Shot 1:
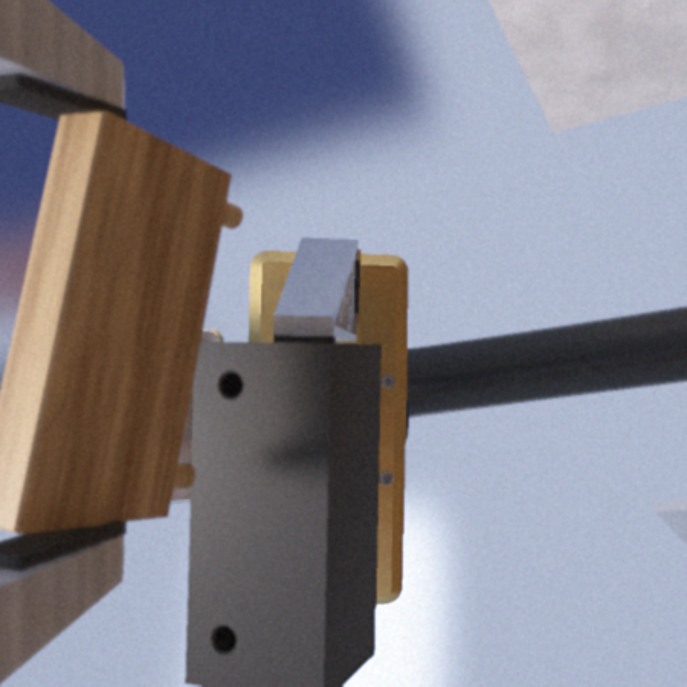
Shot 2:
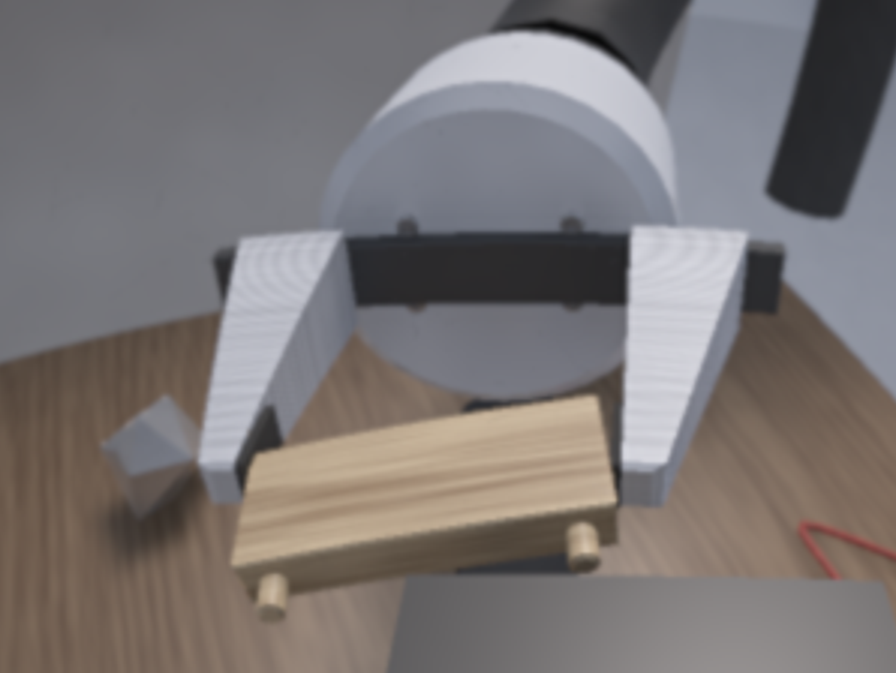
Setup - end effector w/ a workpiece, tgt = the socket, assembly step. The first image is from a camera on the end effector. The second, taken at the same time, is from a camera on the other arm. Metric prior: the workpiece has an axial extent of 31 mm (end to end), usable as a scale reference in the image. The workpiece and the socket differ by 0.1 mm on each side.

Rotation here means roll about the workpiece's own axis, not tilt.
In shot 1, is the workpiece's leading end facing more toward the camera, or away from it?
Away
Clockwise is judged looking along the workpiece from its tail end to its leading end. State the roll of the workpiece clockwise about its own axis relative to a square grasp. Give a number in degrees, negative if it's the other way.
5
